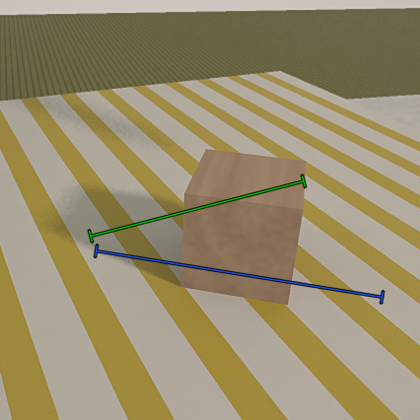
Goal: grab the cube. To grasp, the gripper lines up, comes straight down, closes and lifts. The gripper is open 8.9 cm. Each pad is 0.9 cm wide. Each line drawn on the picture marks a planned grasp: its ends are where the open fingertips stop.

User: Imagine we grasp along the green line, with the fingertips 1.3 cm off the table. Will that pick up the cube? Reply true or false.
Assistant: false
